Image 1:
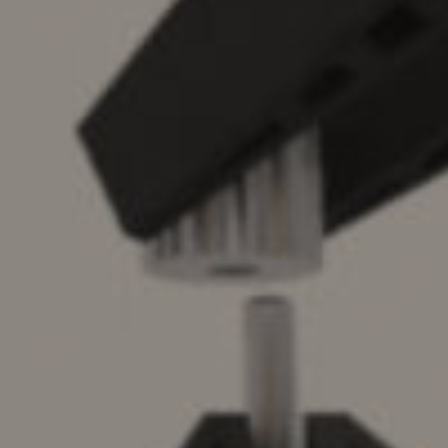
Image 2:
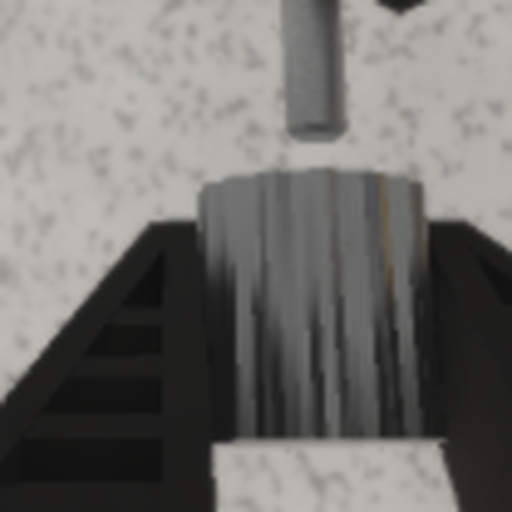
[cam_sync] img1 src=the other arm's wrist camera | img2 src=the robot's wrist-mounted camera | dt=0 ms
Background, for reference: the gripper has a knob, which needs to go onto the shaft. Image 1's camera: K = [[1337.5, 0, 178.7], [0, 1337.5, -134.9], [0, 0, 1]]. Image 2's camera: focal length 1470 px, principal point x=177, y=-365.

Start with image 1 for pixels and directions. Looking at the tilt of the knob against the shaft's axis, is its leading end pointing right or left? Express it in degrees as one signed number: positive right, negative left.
0
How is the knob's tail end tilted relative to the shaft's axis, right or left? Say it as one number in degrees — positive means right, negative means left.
0
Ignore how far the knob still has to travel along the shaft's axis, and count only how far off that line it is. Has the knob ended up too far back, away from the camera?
Yes
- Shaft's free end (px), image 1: x=268, y=299
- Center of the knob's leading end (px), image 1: x=232, y=270
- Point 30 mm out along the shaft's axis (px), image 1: x=260, y=32
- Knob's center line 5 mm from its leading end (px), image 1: x=231, y=224
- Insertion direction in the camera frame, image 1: [0.00, 0.90, -0.44]
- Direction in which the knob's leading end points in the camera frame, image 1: [0.00, 0.90, -0.44]
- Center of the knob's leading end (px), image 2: x=310, y=189
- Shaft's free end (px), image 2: x=317, y=138
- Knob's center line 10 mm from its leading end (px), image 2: x=316, y=313
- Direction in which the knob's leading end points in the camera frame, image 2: [-0.01, -0.86, 0.51]
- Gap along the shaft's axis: 0.34 cm
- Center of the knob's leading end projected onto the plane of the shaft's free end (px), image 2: x=308, y=149
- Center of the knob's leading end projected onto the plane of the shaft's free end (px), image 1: x=232, y=303
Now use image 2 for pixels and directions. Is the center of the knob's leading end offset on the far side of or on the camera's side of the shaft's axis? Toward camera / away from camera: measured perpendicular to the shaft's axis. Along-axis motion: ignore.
Far side
